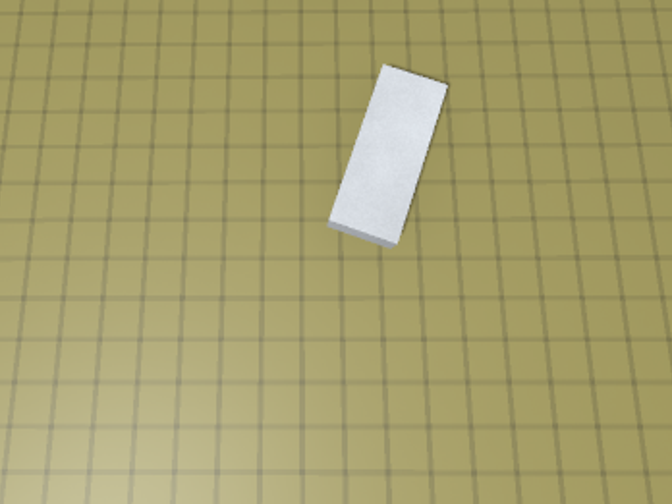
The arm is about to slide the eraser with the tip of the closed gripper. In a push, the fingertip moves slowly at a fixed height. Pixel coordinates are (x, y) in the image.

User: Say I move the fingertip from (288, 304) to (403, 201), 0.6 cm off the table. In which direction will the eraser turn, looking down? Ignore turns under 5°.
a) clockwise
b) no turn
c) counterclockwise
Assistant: c
